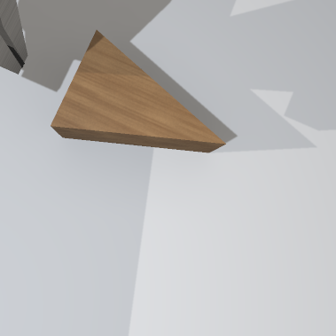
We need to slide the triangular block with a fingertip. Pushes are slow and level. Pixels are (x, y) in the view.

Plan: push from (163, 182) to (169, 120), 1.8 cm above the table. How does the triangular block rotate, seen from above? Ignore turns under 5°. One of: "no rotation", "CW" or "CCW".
CCW

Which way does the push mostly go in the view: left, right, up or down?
up
